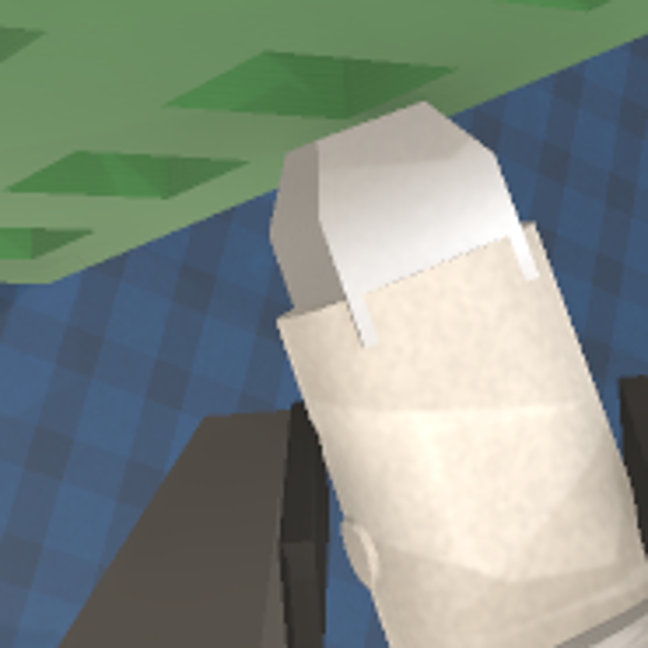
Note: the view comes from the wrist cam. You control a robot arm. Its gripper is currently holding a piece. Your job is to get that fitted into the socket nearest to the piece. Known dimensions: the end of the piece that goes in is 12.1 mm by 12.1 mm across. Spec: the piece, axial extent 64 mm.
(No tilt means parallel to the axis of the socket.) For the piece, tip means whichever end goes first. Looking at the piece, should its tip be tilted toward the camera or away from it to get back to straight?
away

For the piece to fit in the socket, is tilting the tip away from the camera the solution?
Yes

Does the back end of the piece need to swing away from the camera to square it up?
No

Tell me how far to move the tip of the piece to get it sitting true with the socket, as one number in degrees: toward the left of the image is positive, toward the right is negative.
-16.4°

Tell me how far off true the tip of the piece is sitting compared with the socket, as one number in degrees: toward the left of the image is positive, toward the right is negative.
16.4°

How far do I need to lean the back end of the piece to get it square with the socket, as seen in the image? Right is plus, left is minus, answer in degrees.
-16.4°

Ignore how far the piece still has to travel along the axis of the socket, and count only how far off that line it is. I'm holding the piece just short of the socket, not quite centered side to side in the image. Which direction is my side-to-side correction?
Leftward.

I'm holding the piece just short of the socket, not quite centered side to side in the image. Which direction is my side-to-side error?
Rightward.

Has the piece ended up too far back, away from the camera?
Yes
